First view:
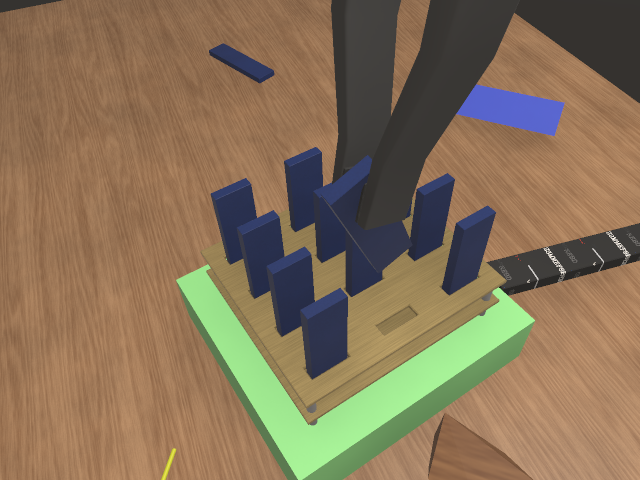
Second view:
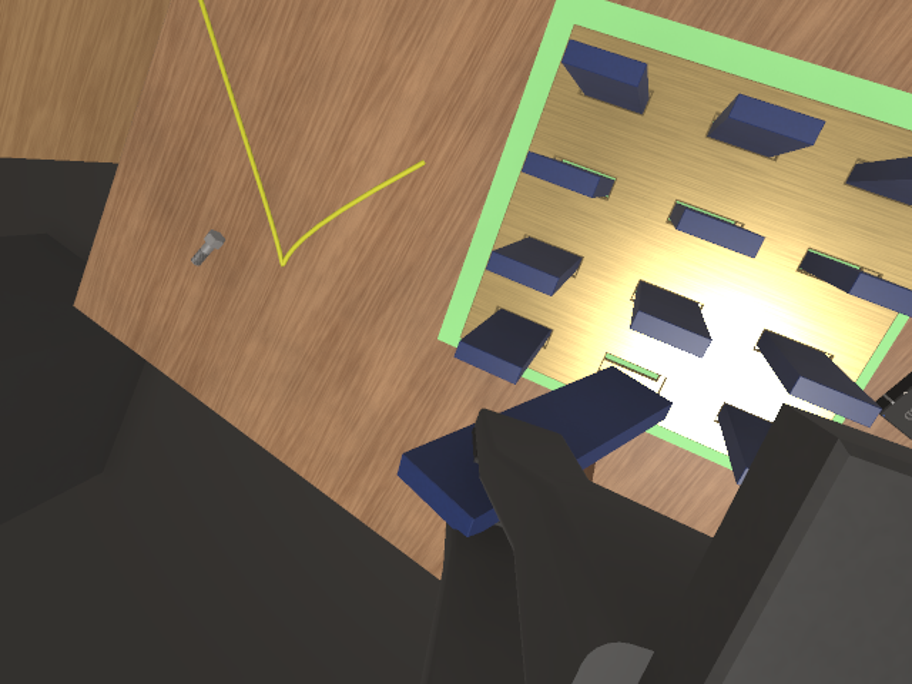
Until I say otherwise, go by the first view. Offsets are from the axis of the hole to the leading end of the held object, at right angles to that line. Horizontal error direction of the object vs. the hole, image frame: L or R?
L
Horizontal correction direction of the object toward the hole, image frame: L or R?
R
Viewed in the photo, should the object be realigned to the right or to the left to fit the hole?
Right
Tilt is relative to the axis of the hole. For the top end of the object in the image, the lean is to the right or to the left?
left
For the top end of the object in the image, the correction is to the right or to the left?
right
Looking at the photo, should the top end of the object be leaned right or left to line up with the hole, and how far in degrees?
Right, 11°
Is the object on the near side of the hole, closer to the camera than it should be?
No
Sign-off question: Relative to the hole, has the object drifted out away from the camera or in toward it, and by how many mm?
Out away from the camera, 6.0 mm
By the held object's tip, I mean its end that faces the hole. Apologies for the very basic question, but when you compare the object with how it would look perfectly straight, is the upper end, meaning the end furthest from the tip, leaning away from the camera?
No
